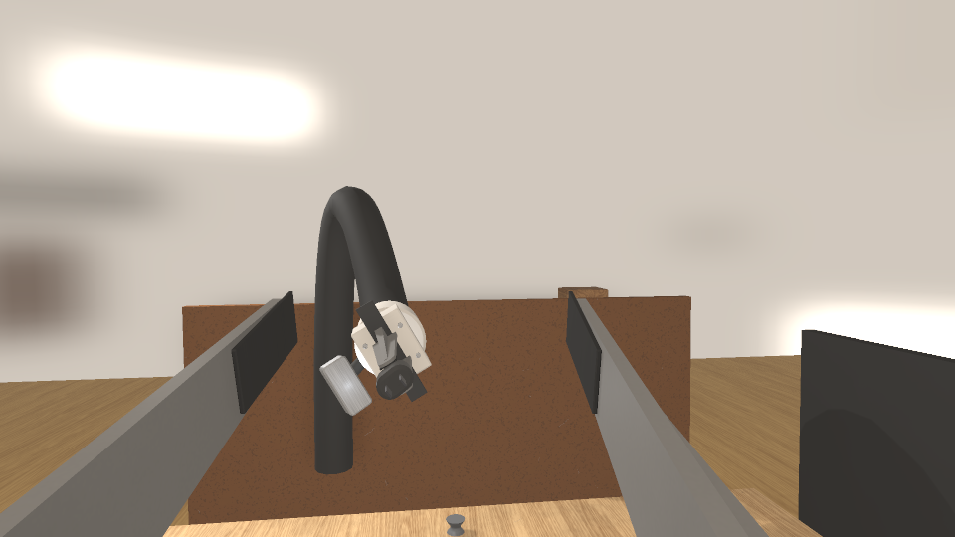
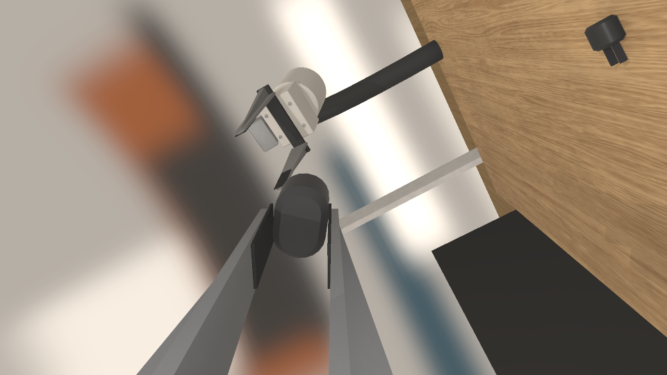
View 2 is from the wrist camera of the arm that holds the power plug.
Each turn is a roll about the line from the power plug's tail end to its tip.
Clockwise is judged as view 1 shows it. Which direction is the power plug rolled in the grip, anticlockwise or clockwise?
anticlockwise
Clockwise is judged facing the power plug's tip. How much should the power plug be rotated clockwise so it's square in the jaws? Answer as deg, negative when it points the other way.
+7
